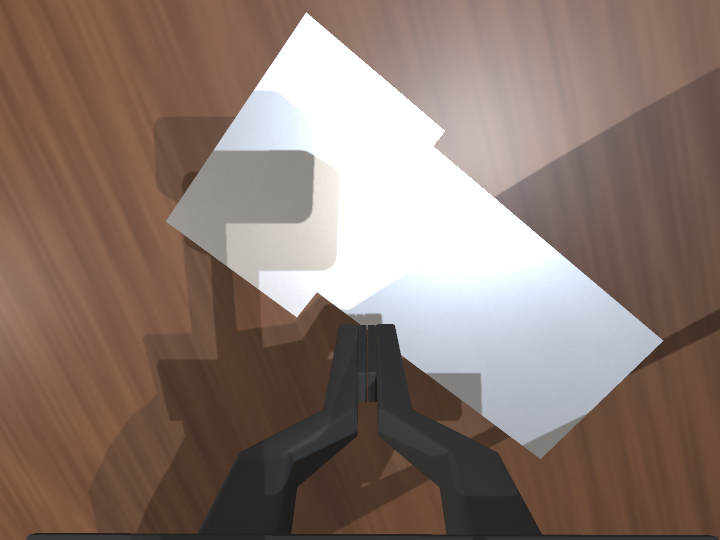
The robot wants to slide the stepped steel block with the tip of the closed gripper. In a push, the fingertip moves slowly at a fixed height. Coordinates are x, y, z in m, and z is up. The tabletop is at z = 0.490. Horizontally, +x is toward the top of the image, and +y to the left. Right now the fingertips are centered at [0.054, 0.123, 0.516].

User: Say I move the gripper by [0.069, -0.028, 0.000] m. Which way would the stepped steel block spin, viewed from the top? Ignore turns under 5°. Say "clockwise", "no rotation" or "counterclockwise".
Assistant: no rotation

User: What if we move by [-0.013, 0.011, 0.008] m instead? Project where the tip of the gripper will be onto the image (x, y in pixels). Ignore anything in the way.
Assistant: [326, 396]

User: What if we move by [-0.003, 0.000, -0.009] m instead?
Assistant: [367, 336]
